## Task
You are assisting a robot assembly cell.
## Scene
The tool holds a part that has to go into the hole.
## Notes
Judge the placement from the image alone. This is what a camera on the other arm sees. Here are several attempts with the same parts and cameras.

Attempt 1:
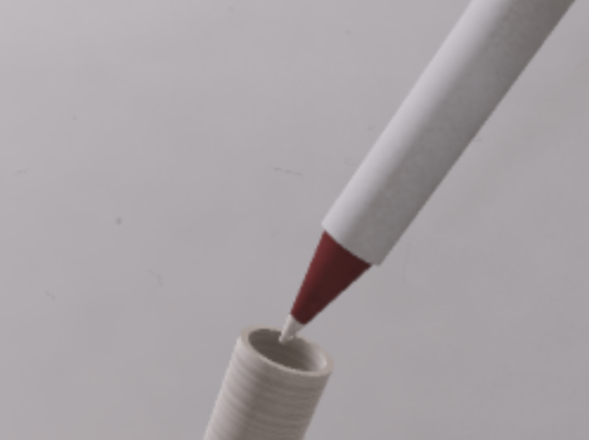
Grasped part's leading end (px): (281, 341)
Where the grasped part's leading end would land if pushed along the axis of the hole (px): (276, 356)

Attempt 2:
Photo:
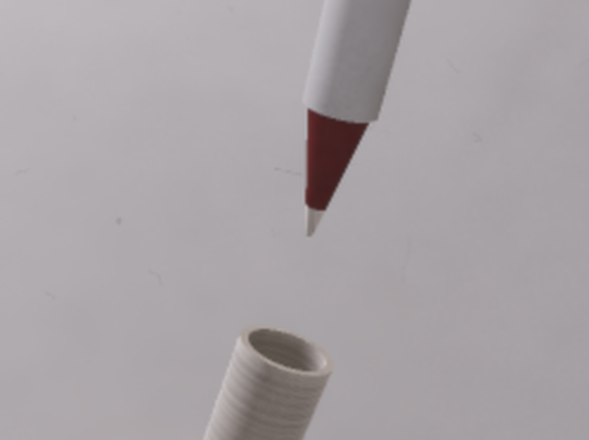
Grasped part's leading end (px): (308, 235)
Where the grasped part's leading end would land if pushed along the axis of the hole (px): (267, 345)

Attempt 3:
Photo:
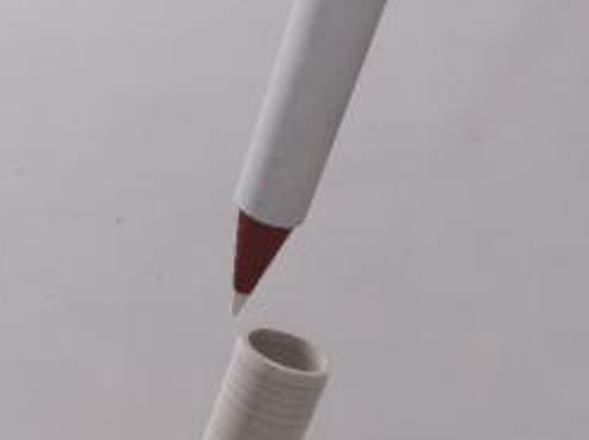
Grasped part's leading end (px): (233, 313)
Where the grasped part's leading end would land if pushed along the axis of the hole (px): (226, 333)

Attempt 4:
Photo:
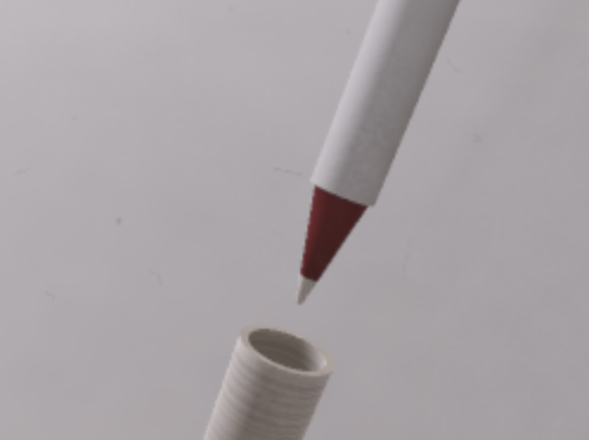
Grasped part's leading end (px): (298, 303)
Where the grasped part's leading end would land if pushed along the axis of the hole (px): (286, 336)

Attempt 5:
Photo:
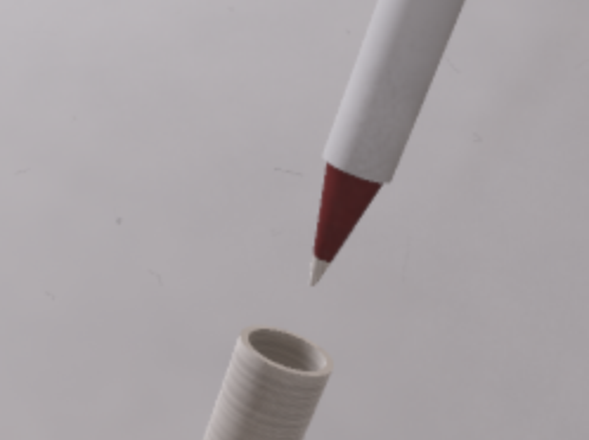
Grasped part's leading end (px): (311, 285)
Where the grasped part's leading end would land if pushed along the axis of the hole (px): (287, 349)

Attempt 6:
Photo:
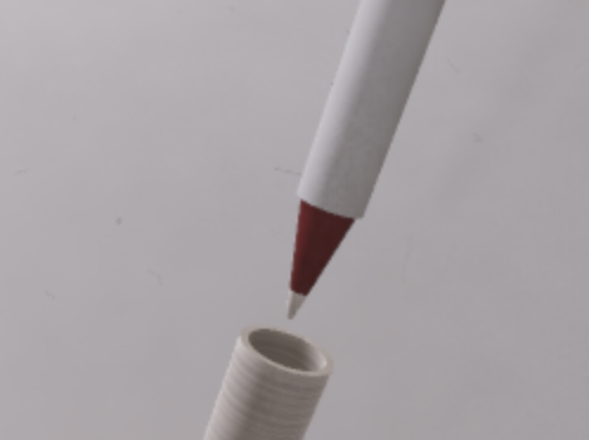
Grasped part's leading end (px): (289, 318)
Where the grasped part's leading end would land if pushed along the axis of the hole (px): (278, 346)

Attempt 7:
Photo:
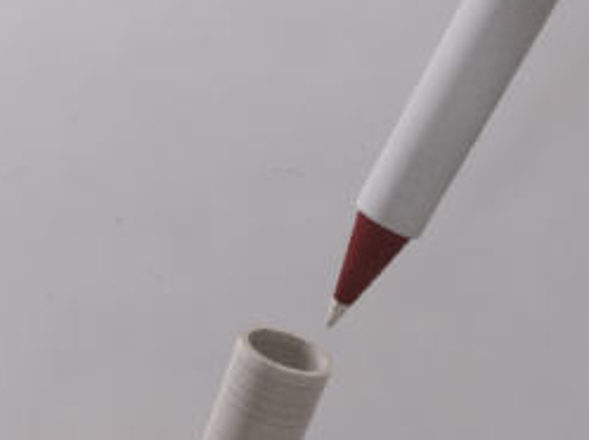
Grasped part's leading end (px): (328, 326)
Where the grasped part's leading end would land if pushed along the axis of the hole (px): (312, 364)

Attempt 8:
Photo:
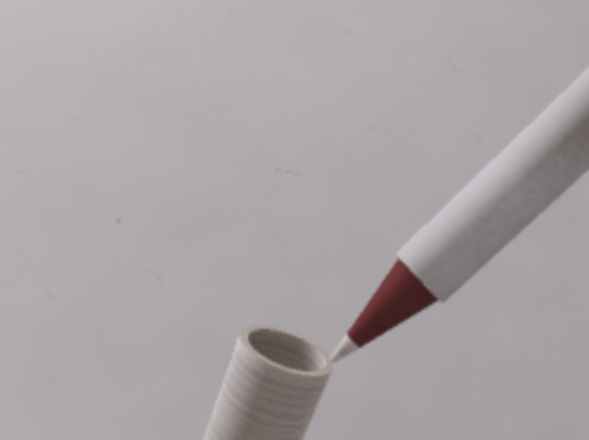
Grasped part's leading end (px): (332, 360)
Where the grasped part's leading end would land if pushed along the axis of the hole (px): (329, 367)
